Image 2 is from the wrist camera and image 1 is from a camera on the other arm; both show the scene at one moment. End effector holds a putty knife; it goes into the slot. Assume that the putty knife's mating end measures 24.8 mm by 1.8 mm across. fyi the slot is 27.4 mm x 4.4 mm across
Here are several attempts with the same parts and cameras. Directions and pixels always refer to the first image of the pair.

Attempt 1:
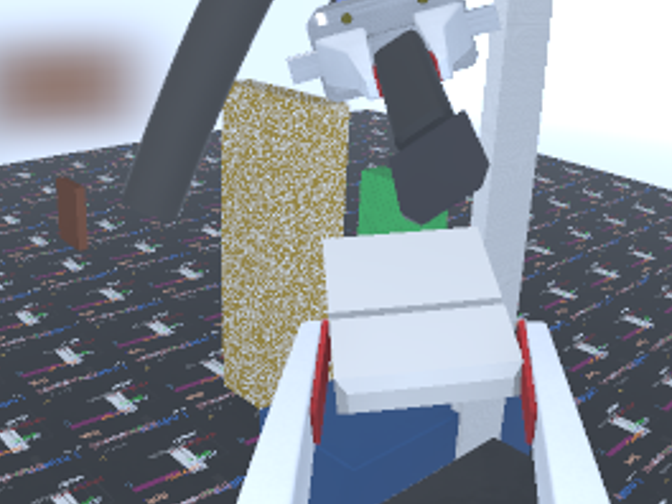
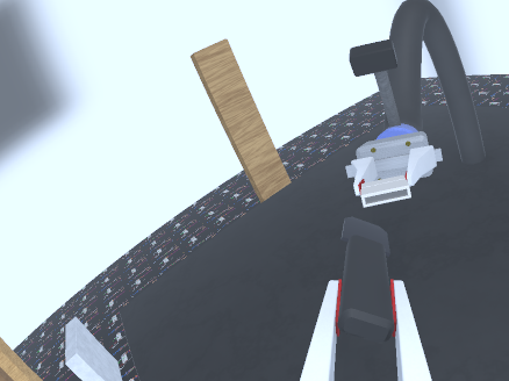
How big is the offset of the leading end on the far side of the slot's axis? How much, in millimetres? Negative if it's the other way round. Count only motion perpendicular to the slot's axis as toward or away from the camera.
9.7
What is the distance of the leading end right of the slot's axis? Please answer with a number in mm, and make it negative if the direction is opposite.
12.9
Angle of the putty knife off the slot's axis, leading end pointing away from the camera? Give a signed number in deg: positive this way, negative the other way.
-2.1
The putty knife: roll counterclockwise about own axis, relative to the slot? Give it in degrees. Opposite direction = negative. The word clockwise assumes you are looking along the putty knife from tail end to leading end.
-33.3
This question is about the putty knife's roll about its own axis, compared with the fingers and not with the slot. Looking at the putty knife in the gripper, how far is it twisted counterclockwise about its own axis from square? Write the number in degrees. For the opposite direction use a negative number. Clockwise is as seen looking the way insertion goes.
-20.5
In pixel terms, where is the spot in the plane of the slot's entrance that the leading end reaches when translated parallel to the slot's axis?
(470, 268)
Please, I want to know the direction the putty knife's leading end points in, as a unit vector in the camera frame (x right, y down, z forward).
[0.14, 0.53, -0.84]

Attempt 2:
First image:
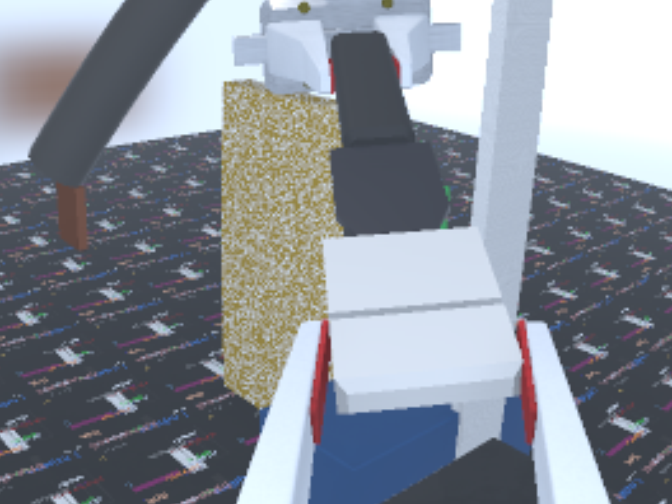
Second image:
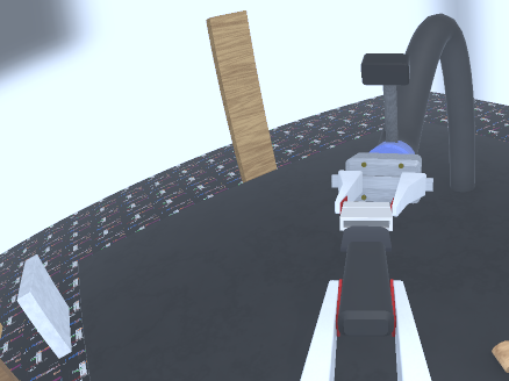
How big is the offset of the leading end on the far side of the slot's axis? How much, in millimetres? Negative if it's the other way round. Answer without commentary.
0.0
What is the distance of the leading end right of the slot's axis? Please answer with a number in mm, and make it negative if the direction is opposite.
0.0
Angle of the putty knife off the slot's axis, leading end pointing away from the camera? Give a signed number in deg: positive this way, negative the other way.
0.0
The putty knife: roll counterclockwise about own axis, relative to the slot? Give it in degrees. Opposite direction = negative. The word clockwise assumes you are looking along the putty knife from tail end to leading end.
0.0
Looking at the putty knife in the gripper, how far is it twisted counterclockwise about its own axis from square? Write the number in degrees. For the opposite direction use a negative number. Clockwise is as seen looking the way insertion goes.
0.0
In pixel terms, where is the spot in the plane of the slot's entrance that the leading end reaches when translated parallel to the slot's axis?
(400, 248)
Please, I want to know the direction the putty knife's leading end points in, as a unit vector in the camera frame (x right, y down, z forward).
[0.15, 0.56, -0.82]
